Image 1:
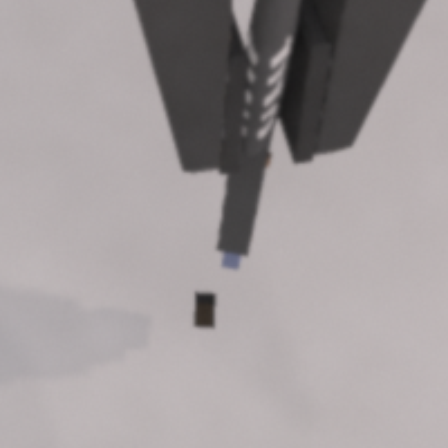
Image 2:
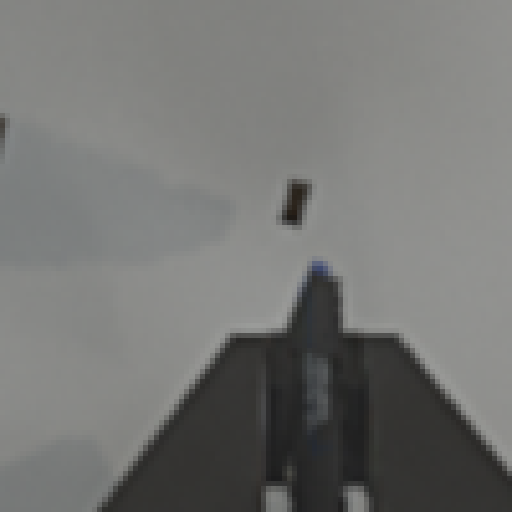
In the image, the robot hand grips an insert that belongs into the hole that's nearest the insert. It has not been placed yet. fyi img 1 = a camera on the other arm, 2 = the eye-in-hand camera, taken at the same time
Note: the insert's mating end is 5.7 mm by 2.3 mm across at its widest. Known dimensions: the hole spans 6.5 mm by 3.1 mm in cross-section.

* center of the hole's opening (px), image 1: [204, 310]
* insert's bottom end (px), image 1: [233, 251]
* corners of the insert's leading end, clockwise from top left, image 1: [228, 231], [246, 234], [238, 271], [220, 268]
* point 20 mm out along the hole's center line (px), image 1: [217, 219]
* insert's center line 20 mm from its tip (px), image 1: [249, 157]
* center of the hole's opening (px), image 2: [295, 203]
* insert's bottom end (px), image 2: [312, 280]
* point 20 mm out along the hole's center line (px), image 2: [302, 252]
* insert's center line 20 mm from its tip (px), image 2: [314, 361]
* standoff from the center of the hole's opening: 18.4 mm
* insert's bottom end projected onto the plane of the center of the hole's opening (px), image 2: [305, 233]
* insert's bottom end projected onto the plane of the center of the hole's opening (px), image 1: [220, 332]
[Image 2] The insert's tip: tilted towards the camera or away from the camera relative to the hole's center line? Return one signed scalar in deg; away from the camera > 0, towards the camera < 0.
-7
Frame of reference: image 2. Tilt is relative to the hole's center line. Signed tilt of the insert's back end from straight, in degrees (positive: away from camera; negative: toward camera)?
+7°
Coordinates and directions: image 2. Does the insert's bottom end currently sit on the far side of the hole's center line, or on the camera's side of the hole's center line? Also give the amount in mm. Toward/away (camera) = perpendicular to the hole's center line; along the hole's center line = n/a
4.4 mm to the far side
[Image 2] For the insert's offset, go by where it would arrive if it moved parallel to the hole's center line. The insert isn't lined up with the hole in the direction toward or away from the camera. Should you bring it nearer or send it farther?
Nearer
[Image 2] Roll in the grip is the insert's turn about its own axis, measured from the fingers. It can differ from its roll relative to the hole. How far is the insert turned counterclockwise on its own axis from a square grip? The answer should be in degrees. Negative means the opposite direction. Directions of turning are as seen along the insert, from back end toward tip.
-22
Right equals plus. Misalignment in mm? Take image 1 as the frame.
2.7 mm
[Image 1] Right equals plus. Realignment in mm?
-2.7 mm
